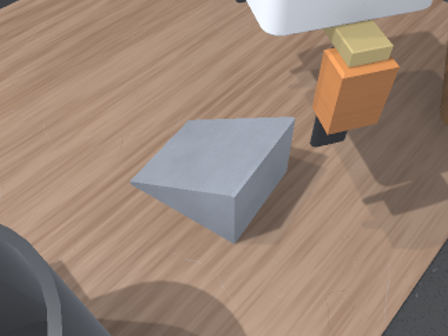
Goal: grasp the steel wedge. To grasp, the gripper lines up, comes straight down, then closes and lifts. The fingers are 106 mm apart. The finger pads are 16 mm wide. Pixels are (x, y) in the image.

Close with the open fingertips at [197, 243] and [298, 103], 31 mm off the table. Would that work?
Yes
